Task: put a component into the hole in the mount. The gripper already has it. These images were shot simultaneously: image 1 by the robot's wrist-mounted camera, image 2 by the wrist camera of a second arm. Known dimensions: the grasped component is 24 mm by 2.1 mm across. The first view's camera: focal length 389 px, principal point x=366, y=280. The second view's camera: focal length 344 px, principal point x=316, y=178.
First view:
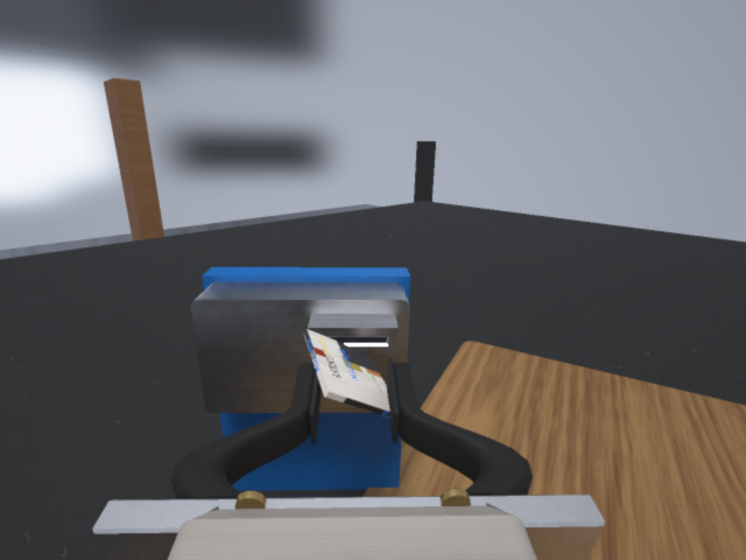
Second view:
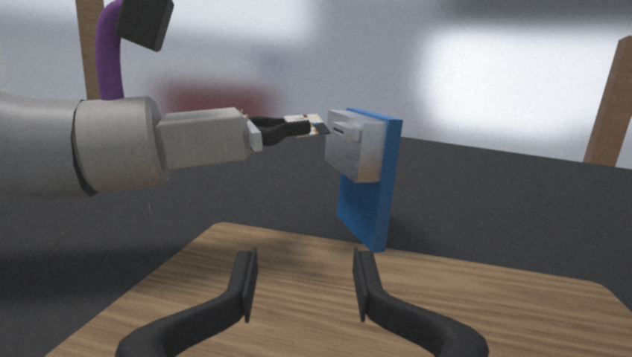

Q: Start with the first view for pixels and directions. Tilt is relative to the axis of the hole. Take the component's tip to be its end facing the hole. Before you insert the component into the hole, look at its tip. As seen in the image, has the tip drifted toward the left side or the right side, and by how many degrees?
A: The left side, 16 degrees

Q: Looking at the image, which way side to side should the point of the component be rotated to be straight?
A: Right

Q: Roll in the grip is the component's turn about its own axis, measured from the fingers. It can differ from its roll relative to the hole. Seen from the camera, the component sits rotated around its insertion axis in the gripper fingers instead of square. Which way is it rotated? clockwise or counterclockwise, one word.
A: clockwise

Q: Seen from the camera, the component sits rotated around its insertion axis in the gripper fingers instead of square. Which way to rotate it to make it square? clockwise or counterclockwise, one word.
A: counterclockwise

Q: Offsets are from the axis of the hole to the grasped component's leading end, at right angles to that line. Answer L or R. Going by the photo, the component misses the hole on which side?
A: L

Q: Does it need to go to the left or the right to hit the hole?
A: right

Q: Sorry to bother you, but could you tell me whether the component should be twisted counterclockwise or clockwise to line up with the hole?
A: Counterclockwise

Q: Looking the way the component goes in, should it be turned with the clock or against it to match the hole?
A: Against it

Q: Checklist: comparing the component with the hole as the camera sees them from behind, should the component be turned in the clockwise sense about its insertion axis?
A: No

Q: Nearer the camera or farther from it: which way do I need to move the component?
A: Farther from it.

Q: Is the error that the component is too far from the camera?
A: No

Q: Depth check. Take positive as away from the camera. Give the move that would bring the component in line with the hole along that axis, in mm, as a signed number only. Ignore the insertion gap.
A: +5

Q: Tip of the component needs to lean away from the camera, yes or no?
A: Yes

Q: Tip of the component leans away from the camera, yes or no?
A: No

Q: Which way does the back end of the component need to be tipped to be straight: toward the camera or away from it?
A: The back end needs to be tipped toward the camera.
